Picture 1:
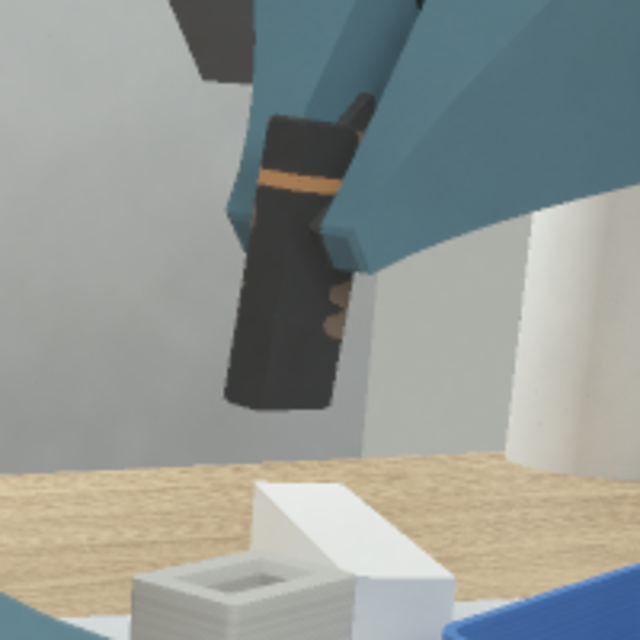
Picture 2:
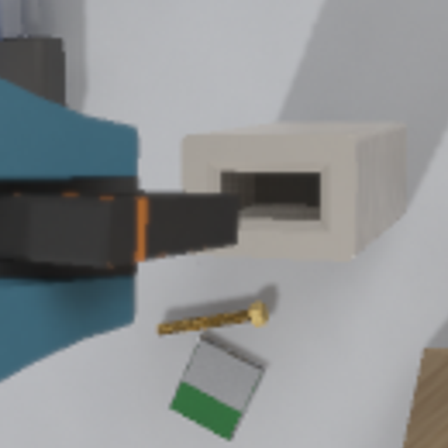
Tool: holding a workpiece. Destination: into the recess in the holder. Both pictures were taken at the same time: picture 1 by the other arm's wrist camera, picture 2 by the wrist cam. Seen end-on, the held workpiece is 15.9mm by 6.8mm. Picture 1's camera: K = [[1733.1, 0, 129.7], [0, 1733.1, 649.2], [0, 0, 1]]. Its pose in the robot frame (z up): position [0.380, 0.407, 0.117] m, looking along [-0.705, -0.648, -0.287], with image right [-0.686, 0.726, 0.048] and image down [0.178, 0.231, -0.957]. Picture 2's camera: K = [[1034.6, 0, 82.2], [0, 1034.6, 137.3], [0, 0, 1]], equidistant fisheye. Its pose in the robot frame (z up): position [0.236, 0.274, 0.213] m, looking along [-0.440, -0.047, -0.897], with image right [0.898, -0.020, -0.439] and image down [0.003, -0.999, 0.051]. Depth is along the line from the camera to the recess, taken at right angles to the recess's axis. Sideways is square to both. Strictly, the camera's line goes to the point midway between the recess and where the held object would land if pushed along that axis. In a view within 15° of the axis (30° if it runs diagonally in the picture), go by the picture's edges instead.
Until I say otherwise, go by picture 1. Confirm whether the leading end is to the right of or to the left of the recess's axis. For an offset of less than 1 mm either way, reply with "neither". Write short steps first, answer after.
Leading end at (276, 405), recess at (246, 575)
Gap along the axis ≈ 24.0 mm
Pushed straight in, it lands at (265, 570)
Its miss has a component of 18.2 px to the right
Scale that way ≈ 6.95 px/mm
Offset = 18.2 / 6.95 = 2.6 mm
Answer: right

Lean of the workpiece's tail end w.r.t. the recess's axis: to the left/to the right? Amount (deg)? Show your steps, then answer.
Leading end at (276, 405)
30 mm back along its center line: (314, 188)
If it were straight, that would be at (292, 186)
The difference has a component of 21.4 px to the right
At about 7.37 px/mm, that's 21.4 / 7.37 = 2.9 mm
Its tail end leans asin(2.9 / 30) = 6° that way, so its leading end points to the left
Answer: 6 degrees right

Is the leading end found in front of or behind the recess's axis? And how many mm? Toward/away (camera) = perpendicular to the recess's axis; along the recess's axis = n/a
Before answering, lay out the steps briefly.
Picture 1: leading end at (276, 405), recess at (246, 575)
Picture 2: leading end at (186, 216), recess at (266, 196)
Let g be the gap along the axis, d the offset away from picture 1's camera, and s the offset to the right in picture 1
s ≈ 2.6 mm
In picture 1 it looks 24.2 mm out along the axis: 0.97 g + 0.24 d = 24.2
In picture 2 it looks 11.3 mm out along the axis: 0.29 g + 0.91 d + 0.28 s = 11.3
Solving: g = 24.0 mm, d = 4.0 mm
Answer: 4.0 mm behind
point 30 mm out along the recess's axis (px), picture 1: (260, 365)
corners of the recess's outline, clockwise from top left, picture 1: (187, 578), (262, 562), (303, 572), (229, 590)
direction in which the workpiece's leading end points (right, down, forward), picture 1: [-0.14, 0.94, 0.30]
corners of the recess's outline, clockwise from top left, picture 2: (216, 172), (318, 173), (318, 222), (216, 219)
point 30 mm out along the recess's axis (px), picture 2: (203, 220)
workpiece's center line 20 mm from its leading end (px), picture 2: (120, 222)
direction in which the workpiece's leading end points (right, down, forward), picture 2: [0.48, 0.03, 0.87]
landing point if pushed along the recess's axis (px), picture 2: (238, 198)

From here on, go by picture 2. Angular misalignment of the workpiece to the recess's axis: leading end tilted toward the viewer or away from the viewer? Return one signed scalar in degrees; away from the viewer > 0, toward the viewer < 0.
-1

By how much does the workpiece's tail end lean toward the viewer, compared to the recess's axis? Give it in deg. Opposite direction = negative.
-1
